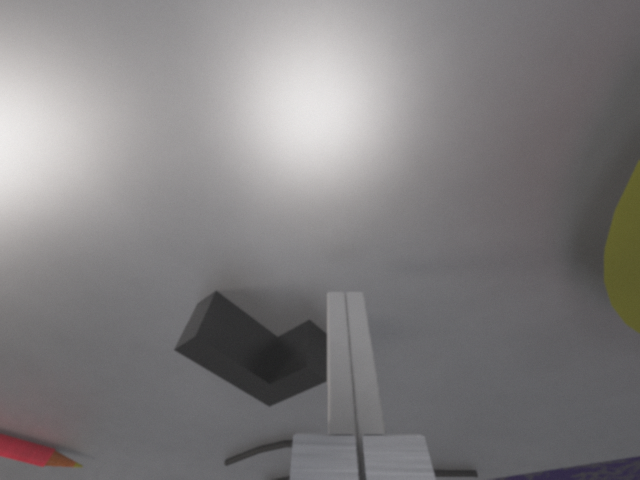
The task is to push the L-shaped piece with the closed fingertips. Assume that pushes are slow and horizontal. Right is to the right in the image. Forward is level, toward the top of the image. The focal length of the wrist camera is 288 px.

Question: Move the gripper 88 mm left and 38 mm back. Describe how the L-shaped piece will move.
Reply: It slides, and turns counterclockwise by about 30° (seen from above).

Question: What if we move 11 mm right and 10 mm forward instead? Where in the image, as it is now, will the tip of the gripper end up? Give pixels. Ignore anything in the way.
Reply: (368, 284)

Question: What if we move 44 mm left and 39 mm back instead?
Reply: (267, 346)

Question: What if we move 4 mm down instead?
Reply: (344, 294)
